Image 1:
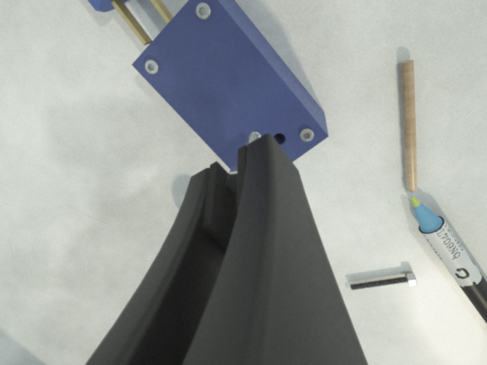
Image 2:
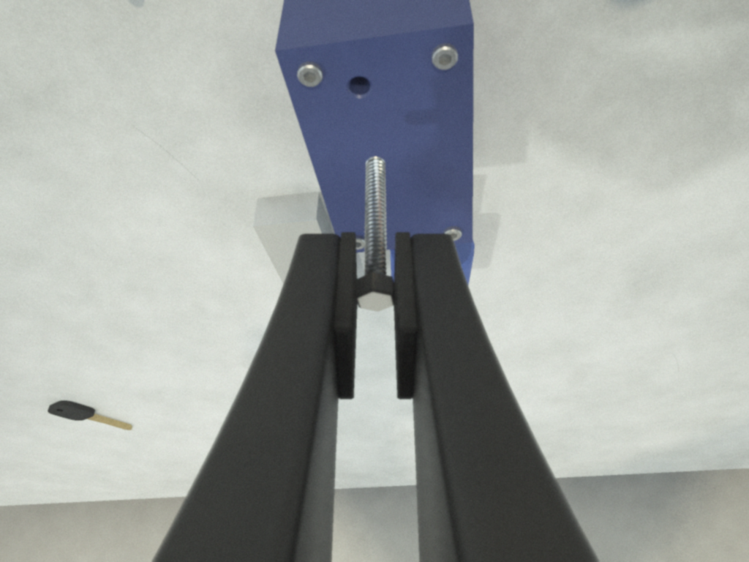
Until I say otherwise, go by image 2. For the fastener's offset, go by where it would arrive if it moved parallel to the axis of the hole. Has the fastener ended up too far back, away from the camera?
Yes
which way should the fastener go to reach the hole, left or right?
left
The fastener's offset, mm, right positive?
3 mm
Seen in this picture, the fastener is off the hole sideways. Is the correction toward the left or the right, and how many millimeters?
Toward the left, 3 mm
